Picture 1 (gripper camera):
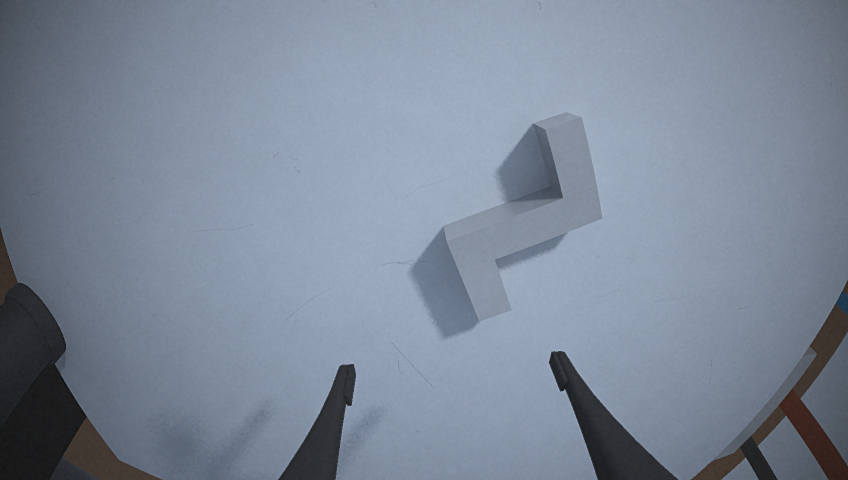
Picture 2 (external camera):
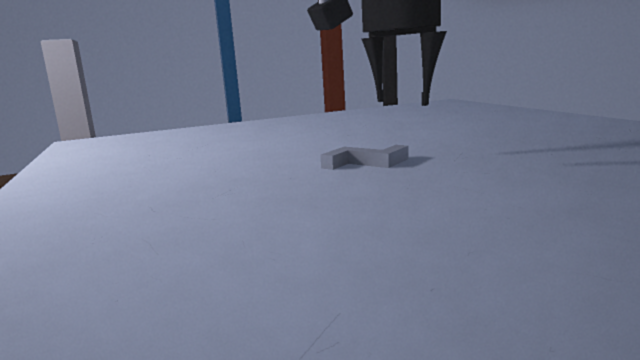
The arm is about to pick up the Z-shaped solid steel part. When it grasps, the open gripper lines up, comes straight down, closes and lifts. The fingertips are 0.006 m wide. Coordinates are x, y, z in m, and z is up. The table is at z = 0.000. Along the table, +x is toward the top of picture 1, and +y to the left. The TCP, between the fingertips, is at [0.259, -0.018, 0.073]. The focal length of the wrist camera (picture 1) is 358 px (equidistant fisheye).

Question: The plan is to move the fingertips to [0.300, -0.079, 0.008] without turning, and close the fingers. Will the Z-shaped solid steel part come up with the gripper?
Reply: Yes

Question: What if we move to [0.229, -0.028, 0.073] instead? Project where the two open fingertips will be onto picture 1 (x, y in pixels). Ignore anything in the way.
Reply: [388, 418] and [555, 404]

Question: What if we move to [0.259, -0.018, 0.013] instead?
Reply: [370, 278] and [512, 271]

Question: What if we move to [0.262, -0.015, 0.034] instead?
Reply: [359, 298] and [518, 290]
